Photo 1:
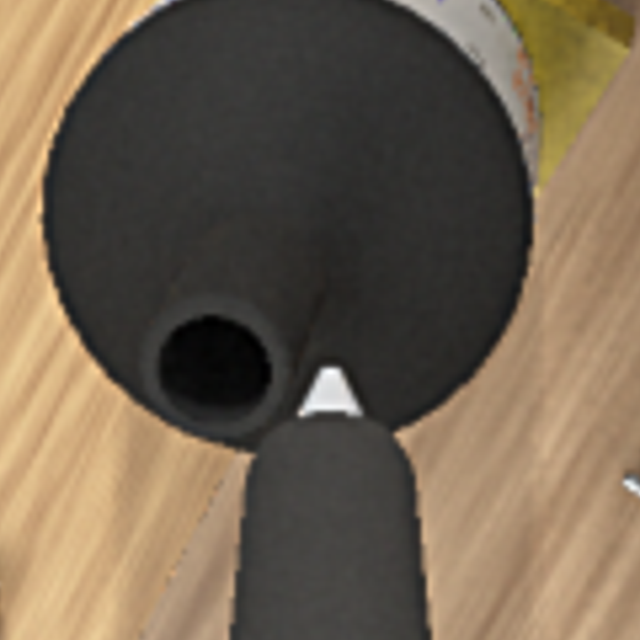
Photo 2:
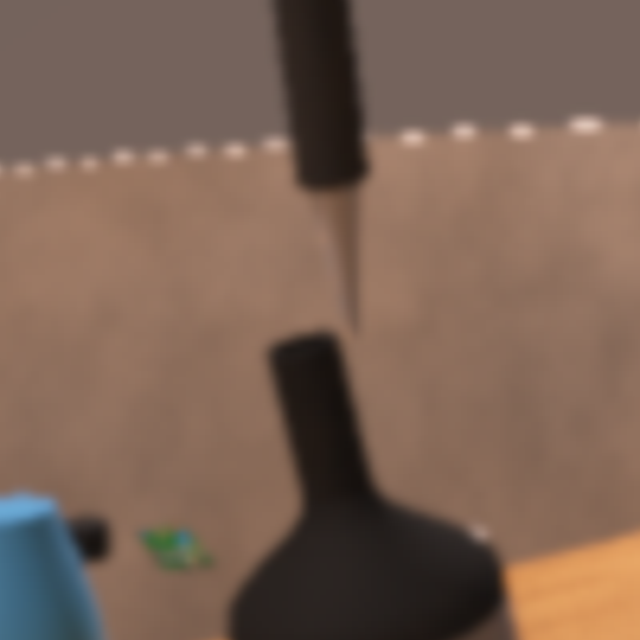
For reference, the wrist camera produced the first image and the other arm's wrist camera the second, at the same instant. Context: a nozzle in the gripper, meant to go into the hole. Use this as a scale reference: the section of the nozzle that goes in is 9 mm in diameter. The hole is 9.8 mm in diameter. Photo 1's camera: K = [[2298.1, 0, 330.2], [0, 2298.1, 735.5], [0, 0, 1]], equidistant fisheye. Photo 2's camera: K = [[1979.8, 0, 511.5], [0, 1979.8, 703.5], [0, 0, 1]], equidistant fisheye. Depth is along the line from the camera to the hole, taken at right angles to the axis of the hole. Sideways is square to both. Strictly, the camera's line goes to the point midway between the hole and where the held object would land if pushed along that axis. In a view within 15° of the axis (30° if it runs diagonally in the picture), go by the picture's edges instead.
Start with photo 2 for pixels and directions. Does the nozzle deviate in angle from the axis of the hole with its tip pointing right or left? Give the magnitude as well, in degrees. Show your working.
Tip at [352, 335]
50 mm back along its center line: [316, 43]
If it were straight, that would be at [286, 47]
The difference has a component of 29.7 px right
At about 6.19 px/mm, that's 29.7 / 6.19 = 4.8 mm
Its back end leans asin(4.8 / 50) = 6° that way, so its tip points left
=> 6° left

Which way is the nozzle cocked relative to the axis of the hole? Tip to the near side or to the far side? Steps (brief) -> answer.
If it were straight, the nozzle would be seen about 76° from end-on
It's seen about 74° from end-on
Its back end leans 76 - 74 = 2° to the near side, so its tip points to the far side
=> far side

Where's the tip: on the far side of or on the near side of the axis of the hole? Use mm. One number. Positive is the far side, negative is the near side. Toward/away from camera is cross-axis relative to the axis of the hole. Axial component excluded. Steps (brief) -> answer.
Photo 2: tip at [352, 335], hole at [302, 341]
Photo 1: tip at [330, 377], hole at [214, 370]
Let g be the gap along the axis, d the offset away from photo 2's camera, and s the offset to the right in photo 2
s ≈ 8.6 mm
In photo 2 it looks -0.9 mm out along the axis: 0.97 g + 0.24 d = -0.9
In photo 1 it looks 9.0 mm across the axis (right is positive): -0.8 d + 0.6 s = 9.0
Solving: g = 0.3 mm, d = -4.8 mm
=> -4.8
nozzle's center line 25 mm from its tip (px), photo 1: [330, 481]
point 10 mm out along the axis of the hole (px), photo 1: [195, 409]
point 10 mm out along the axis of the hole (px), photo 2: [289, 286]
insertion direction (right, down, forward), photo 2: [0.19, 0.88, 0.43]
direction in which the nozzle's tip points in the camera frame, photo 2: [0.09, 0.89, 0.45]
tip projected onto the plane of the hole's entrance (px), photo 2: [353, 336]
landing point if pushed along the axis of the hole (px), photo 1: [330, 376]

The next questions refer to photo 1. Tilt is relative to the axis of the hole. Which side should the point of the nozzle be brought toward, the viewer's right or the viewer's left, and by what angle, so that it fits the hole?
The viewer's right, 5°

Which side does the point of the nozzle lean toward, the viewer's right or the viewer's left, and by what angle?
The viewer's left, 5°
